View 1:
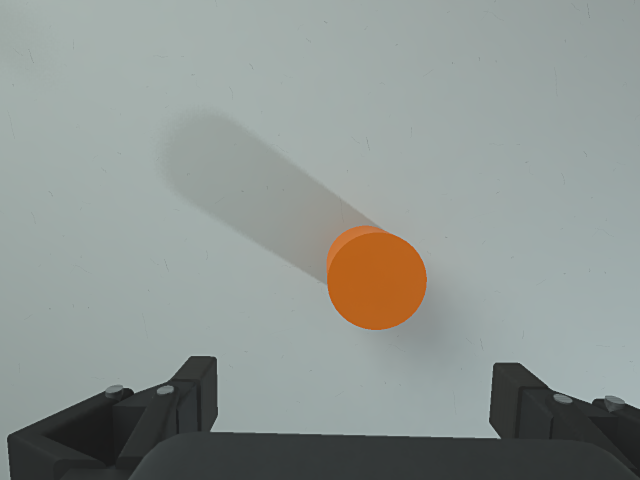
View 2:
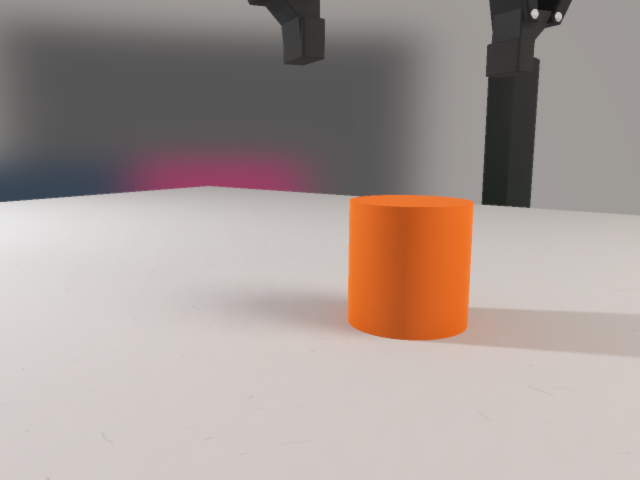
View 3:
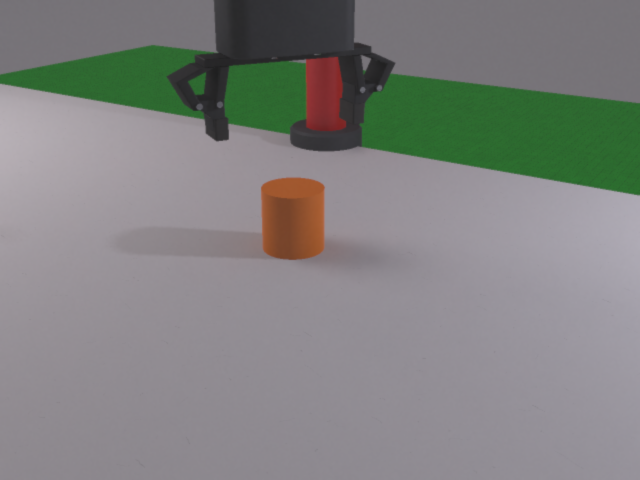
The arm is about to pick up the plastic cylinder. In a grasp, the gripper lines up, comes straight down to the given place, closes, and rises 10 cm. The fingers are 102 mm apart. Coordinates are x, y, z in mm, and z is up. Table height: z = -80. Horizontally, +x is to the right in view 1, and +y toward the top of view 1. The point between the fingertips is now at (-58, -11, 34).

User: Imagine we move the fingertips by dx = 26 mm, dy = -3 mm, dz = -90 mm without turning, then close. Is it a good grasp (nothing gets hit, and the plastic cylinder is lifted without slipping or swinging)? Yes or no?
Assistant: No
